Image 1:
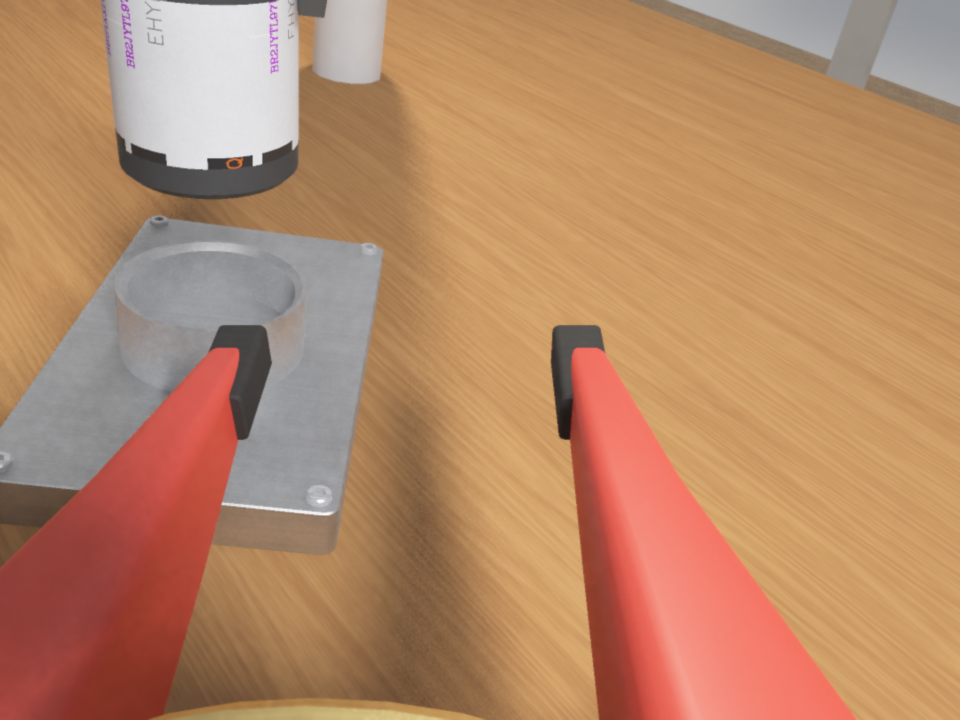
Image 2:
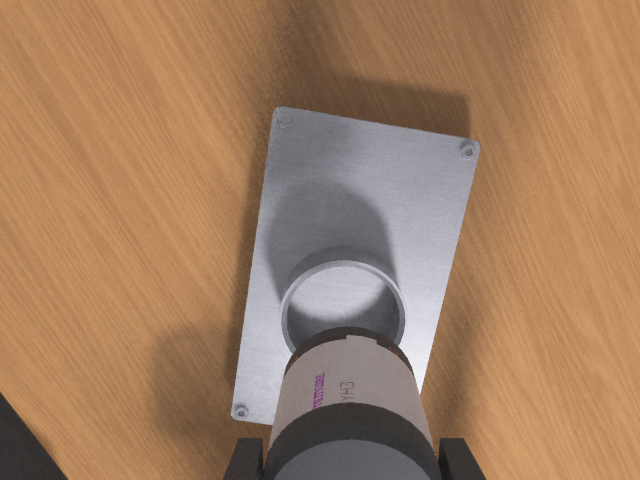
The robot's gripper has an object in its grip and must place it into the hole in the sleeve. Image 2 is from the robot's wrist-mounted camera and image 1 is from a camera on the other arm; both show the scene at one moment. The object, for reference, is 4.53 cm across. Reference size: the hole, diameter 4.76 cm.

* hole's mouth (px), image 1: x=213, y=282
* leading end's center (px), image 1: x=211, y=166
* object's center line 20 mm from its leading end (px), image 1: x=207, y=92
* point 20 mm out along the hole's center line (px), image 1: x=212, y=220
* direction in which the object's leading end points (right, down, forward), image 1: [-0.11, 0.83, 0.55]
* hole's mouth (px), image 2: x=343, y=322
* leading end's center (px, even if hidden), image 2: x=348, y=384
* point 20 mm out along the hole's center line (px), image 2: x=345, y=344
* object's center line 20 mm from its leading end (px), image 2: x=349, y=418
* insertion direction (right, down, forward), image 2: [0.00, -0.26, 0.97]
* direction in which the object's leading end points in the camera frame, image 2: [0.04, -0.26, 0.97]
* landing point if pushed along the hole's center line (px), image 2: x=343, y=335
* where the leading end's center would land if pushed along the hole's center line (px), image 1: x=212, y=292
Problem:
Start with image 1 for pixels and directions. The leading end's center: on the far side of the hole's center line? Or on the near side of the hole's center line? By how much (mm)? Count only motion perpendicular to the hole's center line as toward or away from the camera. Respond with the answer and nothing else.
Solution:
6.0 mm to the near side
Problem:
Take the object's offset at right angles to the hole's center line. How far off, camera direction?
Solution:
6.0 mm too close to the camera.
